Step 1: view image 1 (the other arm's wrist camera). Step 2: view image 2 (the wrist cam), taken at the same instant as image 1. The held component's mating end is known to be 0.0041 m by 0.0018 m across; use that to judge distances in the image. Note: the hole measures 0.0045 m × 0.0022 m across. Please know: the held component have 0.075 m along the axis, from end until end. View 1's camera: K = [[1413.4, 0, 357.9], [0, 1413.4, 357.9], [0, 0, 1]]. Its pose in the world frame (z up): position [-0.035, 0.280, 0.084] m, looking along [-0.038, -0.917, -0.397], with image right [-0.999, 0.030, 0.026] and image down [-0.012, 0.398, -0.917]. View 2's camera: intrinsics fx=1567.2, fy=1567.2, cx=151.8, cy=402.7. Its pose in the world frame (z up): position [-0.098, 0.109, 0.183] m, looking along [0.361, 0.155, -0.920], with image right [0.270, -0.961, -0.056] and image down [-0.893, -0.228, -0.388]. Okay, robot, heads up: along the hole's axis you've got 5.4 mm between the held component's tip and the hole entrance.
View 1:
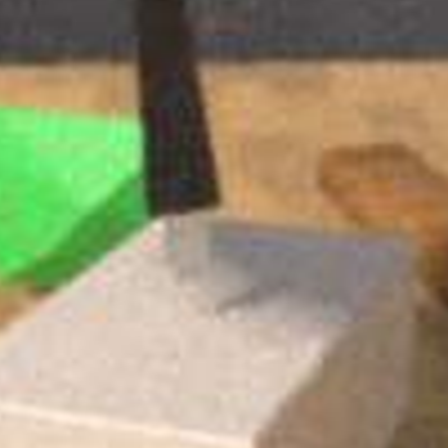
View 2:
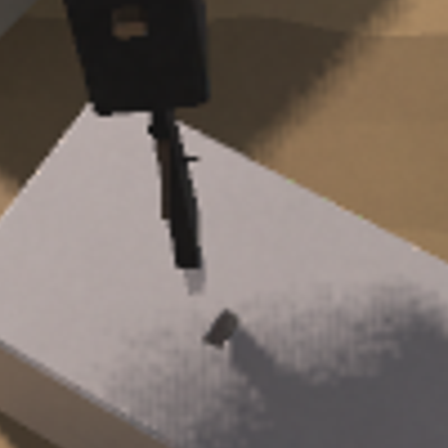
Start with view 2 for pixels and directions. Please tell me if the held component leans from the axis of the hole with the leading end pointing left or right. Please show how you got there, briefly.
Leading end at (196,279)
30 mm back along its center line: (159,102)
If it were straight, that would be at (186,128)
The difference has a component of 26.5 px left
At about 10.83 px/mm, that's 26.5 / 10.83 = 2.4 mm
Its top leans asin(2.4 / 30) = 5° that way, so its leading end points right
Answer: Right

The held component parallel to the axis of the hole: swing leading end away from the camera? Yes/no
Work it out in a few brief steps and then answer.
If it were straight, the held component would be seen about 27° from end-on
It's seen about 34° from end-on
Its top leans 34 - 27 = 7° away from the camera, so its leading end points toward the camera
Answer: Yes

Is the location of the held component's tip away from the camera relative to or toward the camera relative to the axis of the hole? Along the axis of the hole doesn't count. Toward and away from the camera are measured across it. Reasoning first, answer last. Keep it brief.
View 2: leading end at (196,279), hole at (222,329)
View 1: leading end at (192,277), hole at (219,311)
Let g be the gap along the axis, d the offset away from view 2's camera, and s the offset to the right in view 2
s ≈ -2.6 mm
In view 2 it looks 5.6 mm out along the axis: 0.43 g + 0.9 d + 0.02 s = 5.6
In view 1 it looks 3.8 mm out along the axis: 0.93 g - 0.09 d + 0.36 s = 3.8
Solving: g = 5.4 mm, d = 3.7 mm
Answer: Away
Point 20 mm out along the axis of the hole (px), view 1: (217,138)
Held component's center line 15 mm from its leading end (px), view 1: (177,148)
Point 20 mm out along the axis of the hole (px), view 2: (219,242)
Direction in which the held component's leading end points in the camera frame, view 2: [0.14, 0.48, 0.87]
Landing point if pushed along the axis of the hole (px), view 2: (197,301)
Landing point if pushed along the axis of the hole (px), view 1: (193,323)

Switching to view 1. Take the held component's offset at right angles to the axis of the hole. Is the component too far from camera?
No

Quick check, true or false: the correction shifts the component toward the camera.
False
